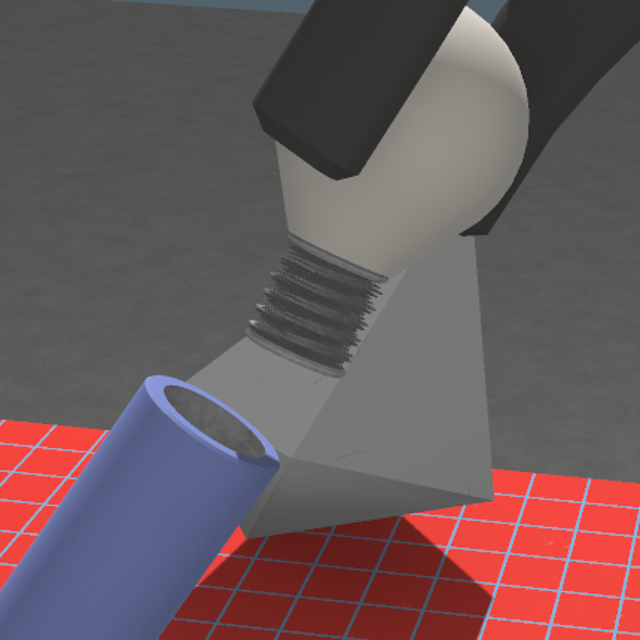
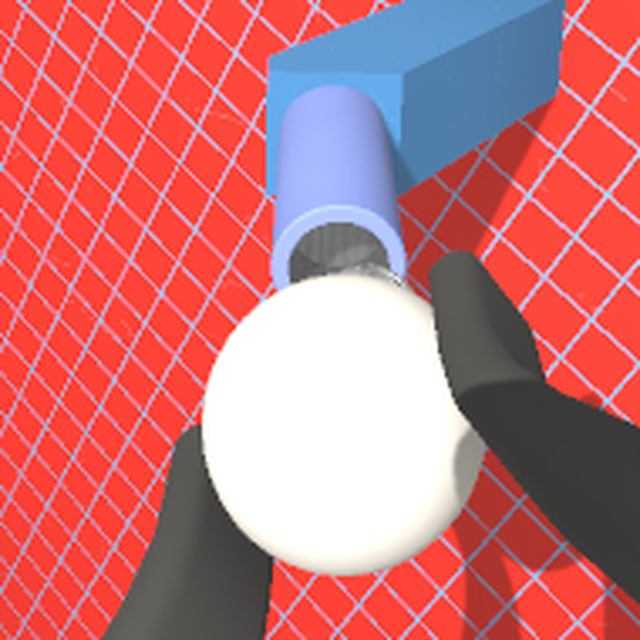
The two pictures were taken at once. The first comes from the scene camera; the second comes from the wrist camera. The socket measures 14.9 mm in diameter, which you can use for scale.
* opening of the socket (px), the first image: [215, 421]
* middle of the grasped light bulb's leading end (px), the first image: [294, 356]
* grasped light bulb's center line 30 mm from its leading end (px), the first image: [394, 135]
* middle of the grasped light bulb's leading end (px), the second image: [368, 310]
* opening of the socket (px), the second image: [339, 267]
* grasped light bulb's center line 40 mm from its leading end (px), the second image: [336, 453]
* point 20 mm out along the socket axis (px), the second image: [342, 344]
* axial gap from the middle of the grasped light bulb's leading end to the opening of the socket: 12.1 mm
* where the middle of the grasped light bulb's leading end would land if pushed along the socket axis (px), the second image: [364, 266]
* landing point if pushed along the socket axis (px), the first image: [239, 433]
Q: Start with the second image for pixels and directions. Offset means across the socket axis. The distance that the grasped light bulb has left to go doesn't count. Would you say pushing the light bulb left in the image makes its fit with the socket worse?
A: No
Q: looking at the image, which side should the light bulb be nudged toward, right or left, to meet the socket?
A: left
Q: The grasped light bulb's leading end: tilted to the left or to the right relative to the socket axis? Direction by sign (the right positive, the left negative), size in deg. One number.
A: 6.7
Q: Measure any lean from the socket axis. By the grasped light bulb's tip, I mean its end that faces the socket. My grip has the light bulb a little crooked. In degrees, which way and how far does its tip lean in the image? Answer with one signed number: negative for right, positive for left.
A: -6.7°
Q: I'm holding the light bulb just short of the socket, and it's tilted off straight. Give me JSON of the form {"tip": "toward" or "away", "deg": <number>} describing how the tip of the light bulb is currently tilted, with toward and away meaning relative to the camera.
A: {"tip": "away", "deg": 9.9}
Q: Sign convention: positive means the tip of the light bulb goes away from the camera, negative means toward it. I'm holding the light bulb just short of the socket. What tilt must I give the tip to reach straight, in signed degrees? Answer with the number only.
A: -9.9
